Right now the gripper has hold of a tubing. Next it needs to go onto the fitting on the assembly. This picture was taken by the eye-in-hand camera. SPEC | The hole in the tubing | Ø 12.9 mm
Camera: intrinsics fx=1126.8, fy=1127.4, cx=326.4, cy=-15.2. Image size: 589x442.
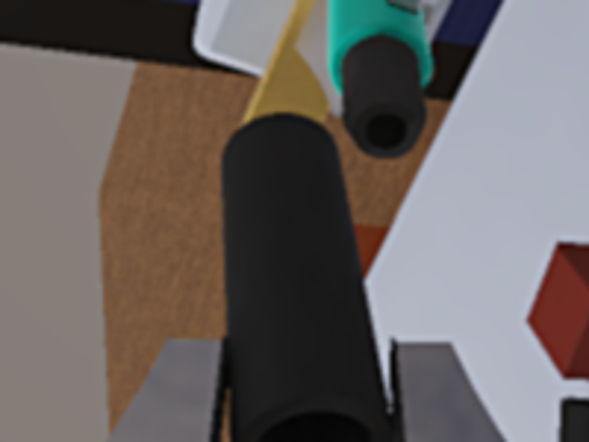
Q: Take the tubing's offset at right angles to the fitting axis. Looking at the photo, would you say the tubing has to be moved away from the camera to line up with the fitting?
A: No
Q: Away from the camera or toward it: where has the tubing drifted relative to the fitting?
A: Away from it
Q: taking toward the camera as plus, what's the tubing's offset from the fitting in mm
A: -2.7 mm
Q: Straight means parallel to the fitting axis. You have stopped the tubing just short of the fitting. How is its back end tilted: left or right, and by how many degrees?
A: Right, 6°
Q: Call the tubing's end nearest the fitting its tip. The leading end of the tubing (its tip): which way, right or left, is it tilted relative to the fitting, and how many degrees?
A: Left, 6°
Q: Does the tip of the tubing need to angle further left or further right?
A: Further right
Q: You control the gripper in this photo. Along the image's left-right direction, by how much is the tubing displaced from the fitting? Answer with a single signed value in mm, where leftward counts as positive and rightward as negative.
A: +15.1 mm
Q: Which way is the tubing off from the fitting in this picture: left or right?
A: left
